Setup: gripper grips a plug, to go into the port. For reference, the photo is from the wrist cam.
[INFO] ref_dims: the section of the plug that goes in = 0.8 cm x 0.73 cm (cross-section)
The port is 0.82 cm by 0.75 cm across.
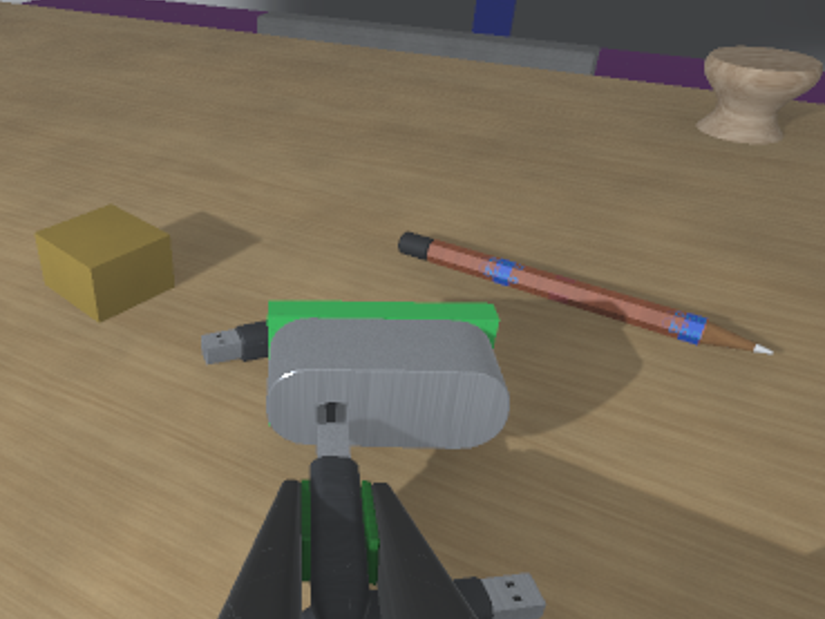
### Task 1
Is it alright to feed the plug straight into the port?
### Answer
Yes. It's lined up and straight, so push it straight in.
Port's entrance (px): (331, 414)
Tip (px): (332, 434)
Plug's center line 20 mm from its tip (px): (335, 498)
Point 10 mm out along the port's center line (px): (332, 443)
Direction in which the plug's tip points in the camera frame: [0.06, -0.55, 0.84]
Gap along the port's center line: 7.1 mm
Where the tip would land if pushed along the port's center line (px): (331, 414)
